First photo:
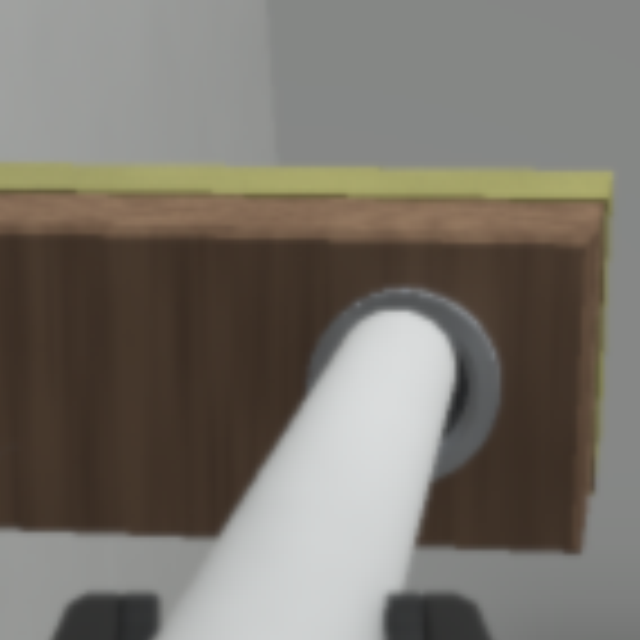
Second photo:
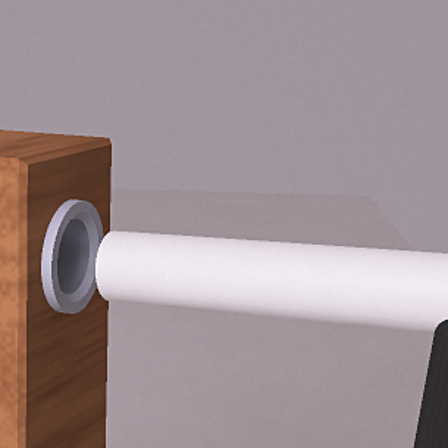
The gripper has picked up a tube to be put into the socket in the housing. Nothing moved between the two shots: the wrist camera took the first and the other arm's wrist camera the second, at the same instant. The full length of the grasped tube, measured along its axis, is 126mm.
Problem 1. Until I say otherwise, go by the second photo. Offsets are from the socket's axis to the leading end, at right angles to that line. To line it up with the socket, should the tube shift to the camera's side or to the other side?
the other side
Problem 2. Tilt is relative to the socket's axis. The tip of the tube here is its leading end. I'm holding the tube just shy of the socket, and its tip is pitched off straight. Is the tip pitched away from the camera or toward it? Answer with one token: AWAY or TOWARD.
AWAY
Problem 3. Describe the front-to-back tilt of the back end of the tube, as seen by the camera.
Leaning toward the camera
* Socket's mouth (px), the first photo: (402, 389)
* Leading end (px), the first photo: (395, 370)
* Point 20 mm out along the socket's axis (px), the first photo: (379, 428)
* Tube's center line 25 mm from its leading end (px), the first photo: (377, 412)
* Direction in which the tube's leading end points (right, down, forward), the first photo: [0.12, -0.30, 0.95]
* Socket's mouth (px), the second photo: (78, 257)
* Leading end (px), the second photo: (112, 265)
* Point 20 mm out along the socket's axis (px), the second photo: (184, 270)
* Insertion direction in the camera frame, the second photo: [-0.87, -0.11, 0.48]
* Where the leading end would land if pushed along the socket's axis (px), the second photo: (69, 260)
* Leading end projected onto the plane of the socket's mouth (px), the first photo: (404, 356)
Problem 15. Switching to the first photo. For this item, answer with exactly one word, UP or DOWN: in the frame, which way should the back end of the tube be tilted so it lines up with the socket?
DOWN
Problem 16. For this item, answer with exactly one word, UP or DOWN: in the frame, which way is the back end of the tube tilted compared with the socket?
UP
